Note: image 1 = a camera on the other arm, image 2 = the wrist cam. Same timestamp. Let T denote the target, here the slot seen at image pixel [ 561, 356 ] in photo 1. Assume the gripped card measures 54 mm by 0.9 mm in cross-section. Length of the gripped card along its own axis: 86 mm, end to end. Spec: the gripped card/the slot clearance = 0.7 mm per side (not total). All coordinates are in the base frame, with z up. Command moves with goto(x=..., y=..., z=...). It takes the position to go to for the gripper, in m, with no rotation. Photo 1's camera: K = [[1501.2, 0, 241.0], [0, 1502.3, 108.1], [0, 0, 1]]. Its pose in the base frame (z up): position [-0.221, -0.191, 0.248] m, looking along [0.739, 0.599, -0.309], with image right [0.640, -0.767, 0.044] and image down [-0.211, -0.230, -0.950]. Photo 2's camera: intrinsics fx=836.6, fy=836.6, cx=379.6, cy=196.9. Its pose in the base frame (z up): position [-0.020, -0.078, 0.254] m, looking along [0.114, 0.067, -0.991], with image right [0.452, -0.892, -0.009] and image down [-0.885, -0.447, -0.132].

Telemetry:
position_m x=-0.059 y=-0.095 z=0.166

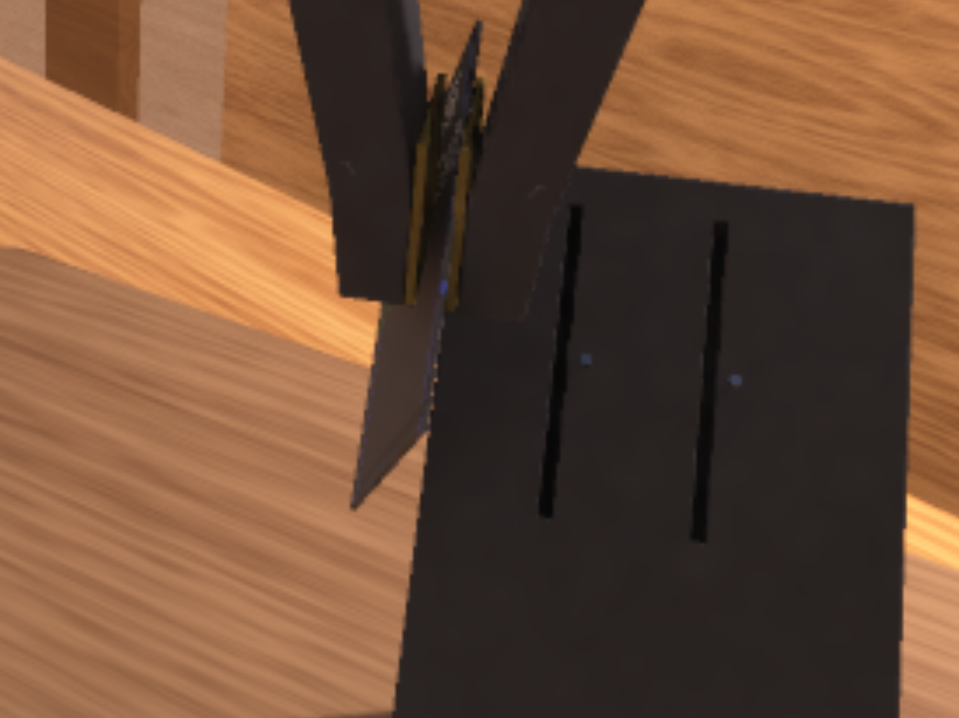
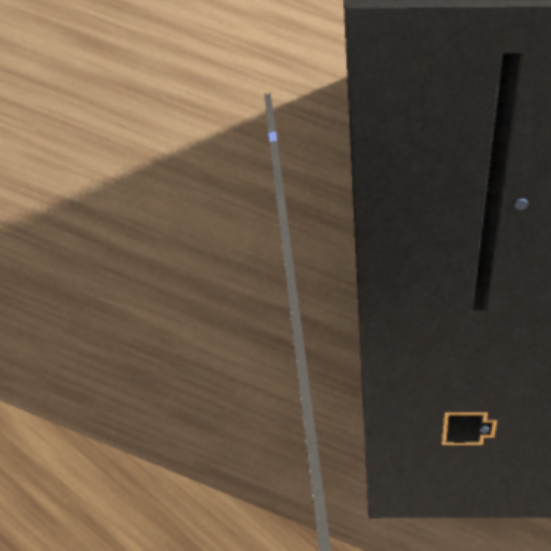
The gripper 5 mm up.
goto(x=-0.059, y=-0.095, z=0.171)
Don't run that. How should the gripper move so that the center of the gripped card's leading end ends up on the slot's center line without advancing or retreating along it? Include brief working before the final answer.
Now at x=-0.059 y=-0.095 z=0.166
Move by x=0.017 y=-0.027 z=0.004
x: -0.059 + 0.017 = -0.042
y: -0.095 - 0.027 = -0.122
z: 0.166 + 0.004 = 0.170
Final answer: goto(x=-0.042, y=-0.122, z=0.170)
